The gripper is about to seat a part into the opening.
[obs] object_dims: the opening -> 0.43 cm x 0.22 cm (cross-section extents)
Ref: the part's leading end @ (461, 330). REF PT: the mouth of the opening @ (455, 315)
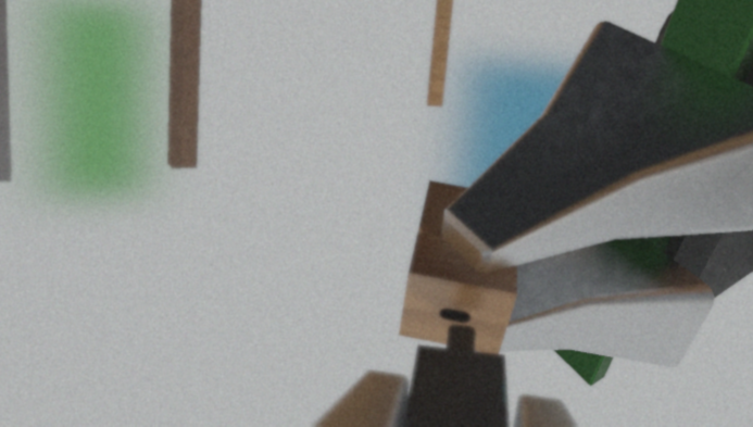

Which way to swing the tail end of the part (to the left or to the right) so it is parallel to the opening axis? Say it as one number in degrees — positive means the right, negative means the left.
-1
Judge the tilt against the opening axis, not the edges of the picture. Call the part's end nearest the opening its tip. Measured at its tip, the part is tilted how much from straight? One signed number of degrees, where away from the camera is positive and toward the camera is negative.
+16°
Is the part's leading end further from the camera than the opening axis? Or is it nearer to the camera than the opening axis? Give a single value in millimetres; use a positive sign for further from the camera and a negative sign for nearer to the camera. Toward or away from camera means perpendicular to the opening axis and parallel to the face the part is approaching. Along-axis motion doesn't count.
0
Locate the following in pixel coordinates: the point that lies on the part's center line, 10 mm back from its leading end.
(459, 375)
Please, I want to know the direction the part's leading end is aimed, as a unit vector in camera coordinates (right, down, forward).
[0.11, -0.28, 0.95]
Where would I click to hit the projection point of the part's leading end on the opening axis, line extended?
(453, 329)
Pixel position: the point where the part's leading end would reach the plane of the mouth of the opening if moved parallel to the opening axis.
(463, 316)
